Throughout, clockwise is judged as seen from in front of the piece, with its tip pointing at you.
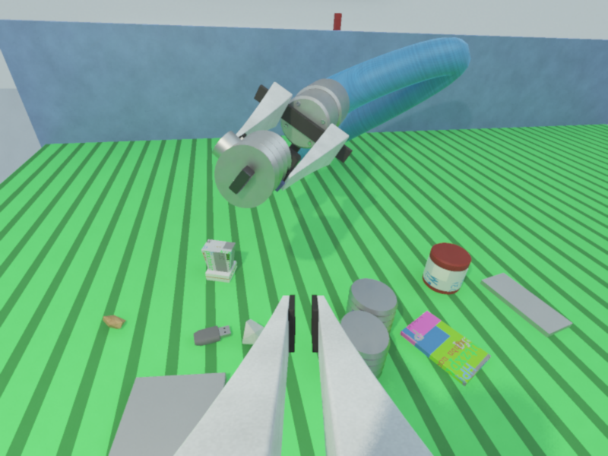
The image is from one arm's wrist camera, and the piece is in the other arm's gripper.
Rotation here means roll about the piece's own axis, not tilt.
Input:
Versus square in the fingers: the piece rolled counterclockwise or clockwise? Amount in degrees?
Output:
8° clockwise
